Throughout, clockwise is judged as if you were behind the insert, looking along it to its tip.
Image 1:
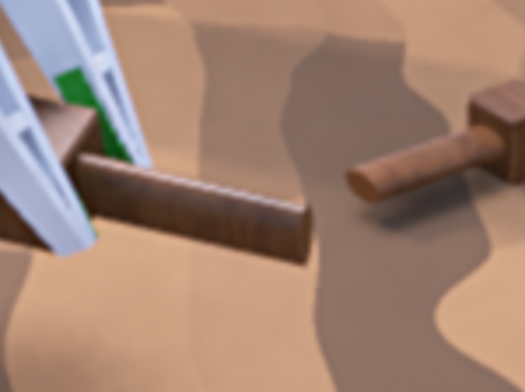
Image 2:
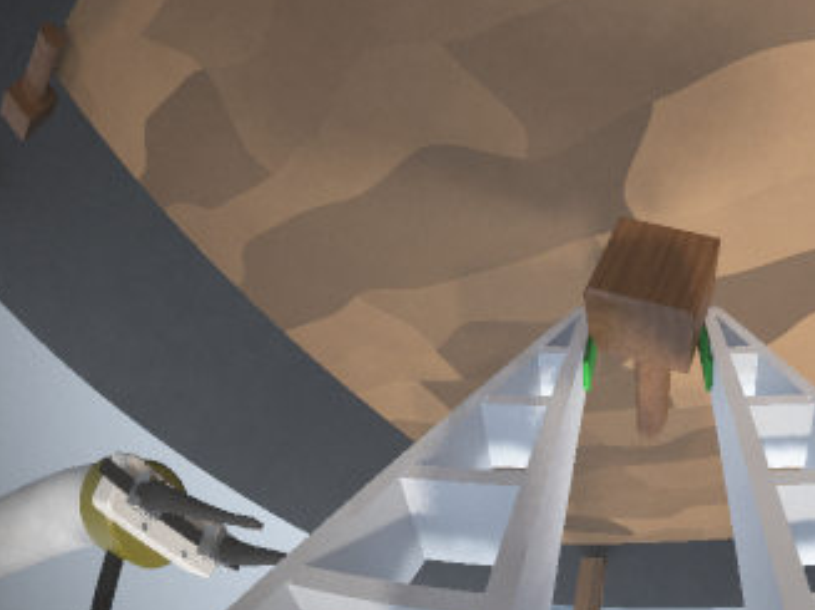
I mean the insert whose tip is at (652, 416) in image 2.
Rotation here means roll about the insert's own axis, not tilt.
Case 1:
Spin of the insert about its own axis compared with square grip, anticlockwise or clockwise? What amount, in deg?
clockwise, 17.4°
